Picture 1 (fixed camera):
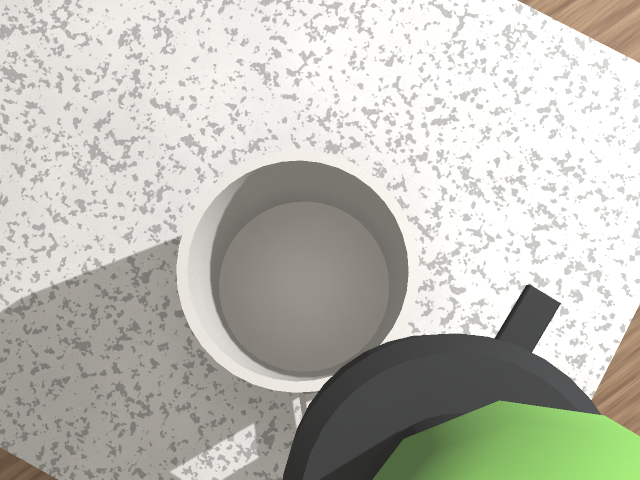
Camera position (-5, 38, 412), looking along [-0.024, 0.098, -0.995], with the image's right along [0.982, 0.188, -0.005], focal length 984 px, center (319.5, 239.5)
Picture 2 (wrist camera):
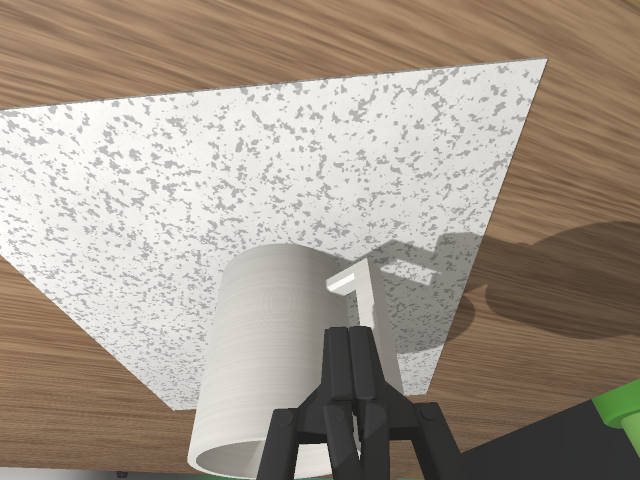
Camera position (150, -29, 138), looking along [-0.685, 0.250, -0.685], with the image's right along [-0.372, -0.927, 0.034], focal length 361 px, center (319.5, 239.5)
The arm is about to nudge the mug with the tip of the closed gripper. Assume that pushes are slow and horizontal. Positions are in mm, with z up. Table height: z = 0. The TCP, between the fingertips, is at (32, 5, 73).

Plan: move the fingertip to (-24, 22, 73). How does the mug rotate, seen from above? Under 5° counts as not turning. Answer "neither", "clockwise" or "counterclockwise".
clockwise

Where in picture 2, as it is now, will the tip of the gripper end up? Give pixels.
(350, 395)

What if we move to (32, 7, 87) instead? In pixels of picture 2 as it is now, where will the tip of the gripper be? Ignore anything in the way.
(346, 374)

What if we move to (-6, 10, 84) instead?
(366, 404)

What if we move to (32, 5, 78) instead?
(348, 350)

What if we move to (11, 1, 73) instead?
(373, 357)
